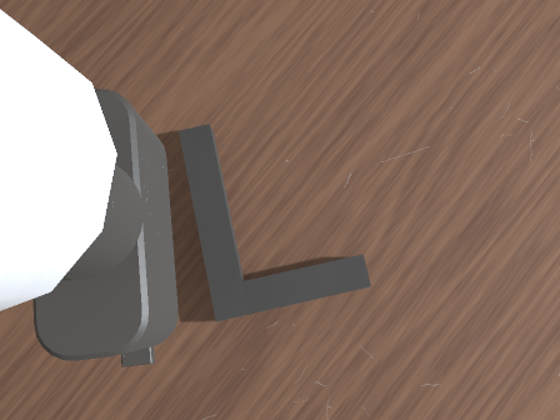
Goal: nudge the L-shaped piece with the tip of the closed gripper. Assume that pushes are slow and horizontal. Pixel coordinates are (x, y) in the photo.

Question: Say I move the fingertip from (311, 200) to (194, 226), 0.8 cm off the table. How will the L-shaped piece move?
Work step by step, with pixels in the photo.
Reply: In the photo, it goes mostly left.
The center of mass is at (249, 245).
The push's line passes above the center of mass.
Pushing left, above the center of mass, turns it counterclockwise.
Answer: It slides, and turns counterclockwise by about 15° (seen from above).
